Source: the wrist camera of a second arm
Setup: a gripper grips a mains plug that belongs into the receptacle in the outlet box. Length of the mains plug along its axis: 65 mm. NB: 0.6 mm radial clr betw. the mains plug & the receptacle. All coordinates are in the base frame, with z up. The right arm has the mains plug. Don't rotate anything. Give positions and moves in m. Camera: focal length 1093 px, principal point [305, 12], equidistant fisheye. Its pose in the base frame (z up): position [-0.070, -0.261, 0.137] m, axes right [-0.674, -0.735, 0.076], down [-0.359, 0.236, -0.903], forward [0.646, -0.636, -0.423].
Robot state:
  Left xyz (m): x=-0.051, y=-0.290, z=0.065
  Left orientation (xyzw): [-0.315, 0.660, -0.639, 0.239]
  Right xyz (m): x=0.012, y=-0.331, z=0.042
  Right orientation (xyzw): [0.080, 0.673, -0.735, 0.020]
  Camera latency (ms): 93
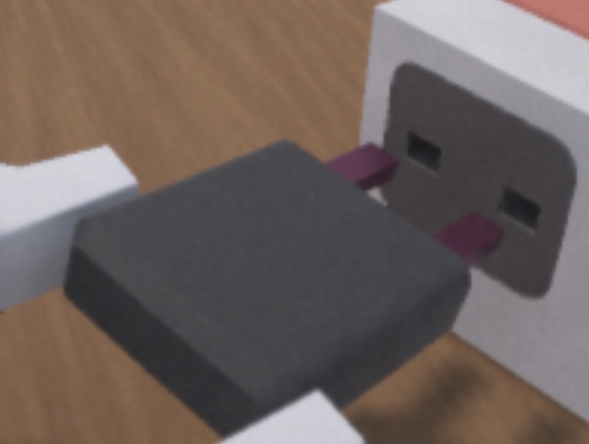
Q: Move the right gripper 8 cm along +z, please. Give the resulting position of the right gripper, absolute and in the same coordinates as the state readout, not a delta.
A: x=0.012, y=-0.331, z=0.122
